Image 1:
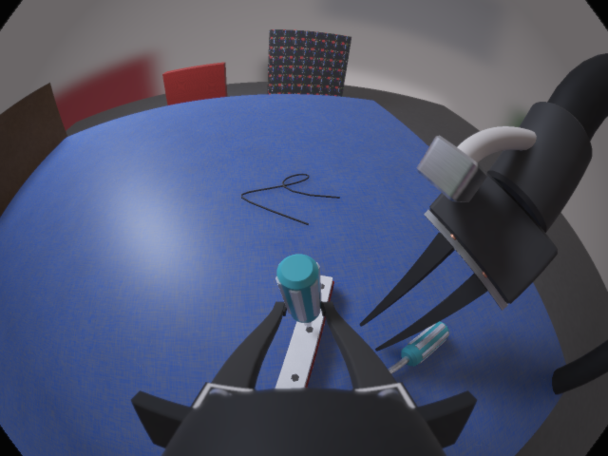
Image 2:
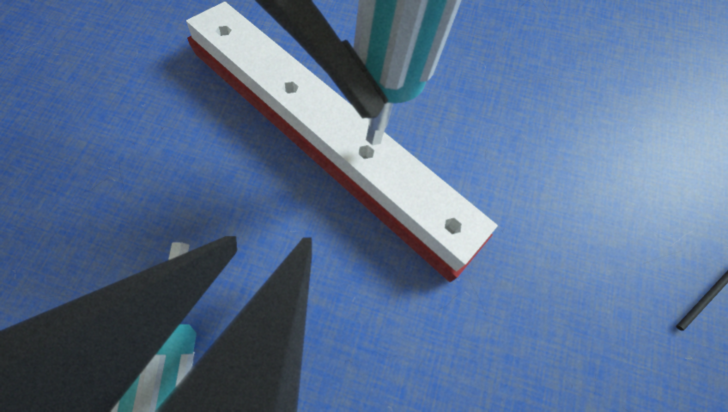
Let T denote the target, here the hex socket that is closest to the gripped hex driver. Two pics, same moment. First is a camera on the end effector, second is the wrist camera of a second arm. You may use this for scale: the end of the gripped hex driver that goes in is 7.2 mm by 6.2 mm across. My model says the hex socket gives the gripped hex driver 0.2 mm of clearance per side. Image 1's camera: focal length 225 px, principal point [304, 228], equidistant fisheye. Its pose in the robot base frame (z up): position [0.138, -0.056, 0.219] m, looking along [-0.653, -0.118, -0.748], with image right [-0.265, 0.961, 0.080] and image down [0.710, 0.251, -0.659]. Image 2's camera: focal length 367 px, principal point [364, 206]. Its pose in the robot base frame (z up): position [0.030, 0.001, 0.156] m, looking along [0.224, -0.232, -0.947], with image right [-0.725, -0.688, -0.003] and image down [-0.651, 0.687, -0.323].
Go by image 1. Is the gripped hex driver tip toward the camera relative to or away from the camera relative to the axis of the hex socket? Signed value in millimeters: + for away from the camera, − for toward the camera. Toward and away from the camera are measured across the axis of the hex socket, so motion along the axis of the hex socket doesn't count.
+2

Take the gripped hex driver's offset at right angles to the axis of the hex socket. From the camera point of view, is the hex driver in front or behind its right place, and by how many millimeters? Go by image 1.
Behind, 2 mm

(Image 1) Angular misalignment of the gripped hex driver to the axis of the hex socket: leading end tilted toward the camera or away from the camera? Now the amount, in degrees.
0°

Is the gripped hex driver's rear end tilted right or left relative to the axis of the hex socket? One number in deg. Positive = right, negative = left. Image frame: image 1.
0

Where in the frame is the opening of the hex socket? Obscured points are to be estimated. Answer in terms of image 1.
[309, 329]

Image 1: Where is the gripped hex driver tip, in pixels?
[308, 323]

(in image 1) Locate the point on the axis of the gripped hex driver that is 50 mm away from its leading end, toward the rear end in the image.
[303, 299]

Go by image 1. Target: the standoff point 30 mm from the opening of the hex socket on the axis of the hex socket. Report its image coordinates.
[306, 317]

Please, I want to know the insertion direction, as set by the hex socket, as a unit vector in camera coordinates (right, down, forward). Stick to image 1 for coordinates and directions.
[0.09, 0.69, 0.72]

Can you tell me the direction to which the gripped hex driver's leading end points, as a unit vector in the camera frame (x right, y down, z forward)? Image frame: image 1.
[0.09, 0.69, 0.71]

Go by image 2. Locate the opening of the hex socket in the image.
[366, 152]

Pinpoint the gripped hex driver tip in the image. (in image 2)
[373, 139]

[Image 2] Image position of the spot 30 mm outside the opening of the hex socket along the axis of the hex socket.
[376, 102]

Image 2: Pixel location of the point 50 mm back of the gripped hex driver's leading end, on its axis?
[400, 28]

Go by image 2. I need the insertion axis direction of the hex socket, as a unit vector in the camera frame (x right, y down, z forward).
[-0.12, 0.44, 0.89]

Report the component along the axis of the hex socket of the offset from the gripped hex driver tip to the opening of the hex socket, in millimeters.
10 mm

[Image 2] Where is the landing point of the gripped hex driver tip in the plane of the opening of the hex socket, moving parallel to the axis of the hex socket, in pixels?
[370, 153]

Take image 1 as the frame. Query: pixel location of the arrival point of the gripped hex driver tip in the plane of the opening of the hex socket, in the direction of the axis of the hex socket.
[309, 327]

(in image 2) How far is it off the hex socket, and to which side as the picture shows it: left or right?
2 mm to the right
